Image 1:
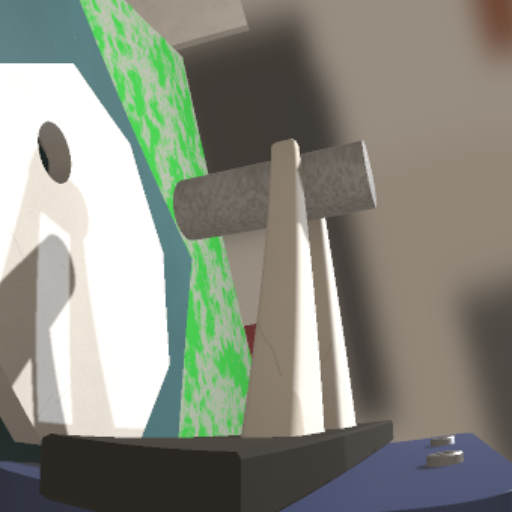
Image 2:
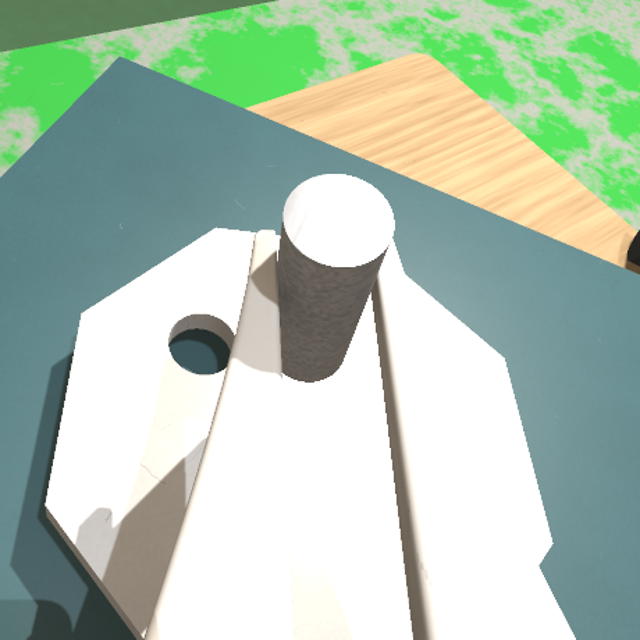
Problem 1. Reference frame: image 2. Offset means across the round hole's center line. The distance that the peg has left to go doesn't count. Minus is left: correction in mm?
-18.7 mm
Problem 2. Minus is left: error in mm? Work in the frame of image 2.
18.7 mm
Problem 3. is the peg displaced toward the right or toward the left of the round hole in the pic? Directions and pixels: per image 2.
toward the right
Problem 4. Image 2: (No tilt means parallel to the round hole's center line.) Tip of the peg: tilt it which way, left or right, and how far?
6° to the left
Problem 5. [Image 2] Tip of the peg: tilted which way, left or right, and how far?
6° to the right
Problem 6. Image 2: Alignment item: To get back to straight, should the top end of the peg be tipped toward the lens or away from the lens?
The top end should be tipped 10° away from the lens.
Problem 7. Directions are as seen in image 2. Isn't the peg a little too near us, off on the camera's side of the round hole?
Yes
